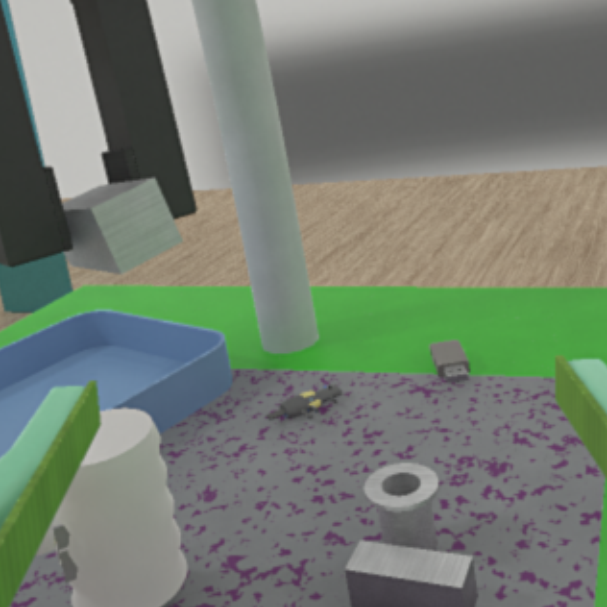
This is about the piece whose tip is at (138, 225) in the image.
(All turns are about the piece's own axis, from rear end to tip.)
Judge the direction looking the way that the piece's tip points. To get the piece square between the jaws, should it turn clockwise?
no
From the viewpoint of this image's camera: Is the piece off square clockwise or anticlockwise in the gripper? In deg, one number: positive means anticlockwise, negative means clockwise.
11
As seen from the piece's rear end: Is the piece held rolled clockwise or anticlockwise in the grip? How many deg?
11° clockwise
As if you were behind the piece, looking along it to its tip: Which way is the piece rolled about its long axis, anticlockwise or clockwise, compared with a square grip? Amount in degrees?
11° clockwise
